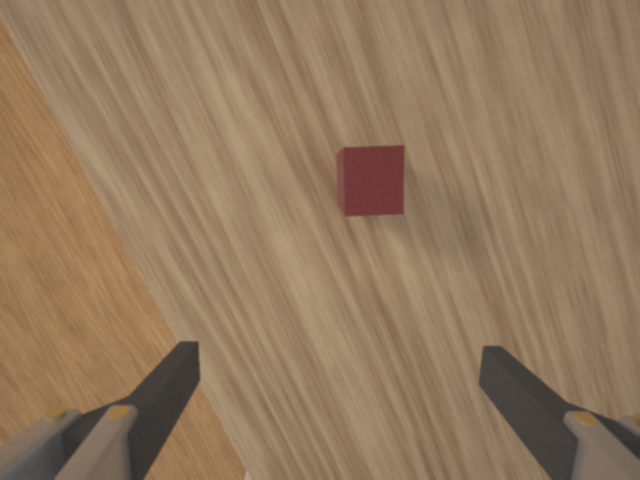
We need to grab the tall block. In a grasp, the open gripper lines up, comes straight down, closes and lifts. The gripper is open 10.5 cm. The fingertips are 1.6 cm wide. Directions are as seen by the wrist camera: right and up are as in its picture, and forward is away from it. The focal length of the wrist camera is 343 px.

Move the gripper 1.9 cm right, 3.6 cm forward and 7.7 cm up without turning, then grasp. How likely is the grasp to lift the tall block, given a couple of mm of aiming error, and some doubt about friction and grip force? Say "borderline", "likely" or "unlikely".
borderline
